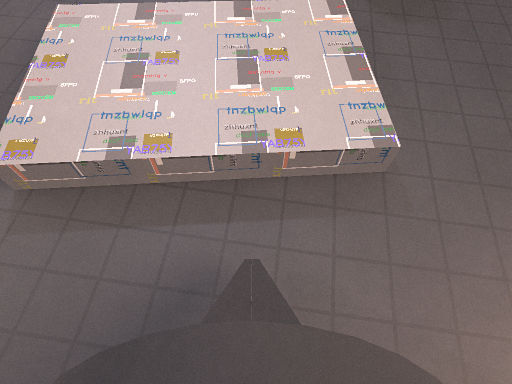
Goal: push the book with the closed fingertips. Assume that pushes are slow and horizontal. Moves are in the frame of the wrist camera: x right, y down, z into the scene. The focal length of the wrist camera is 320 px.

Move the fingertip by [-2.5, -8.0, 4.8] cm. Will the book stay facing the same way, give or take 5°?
Yes.

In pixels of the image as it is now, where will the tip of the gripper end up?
[205, 91]

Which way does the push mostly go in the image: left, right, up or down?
up

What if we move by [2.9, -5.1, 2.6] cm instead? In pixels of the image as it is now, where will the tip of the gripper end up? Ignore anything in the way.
[316, 140]

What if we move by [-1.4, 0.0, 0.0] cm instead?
[215, 264]
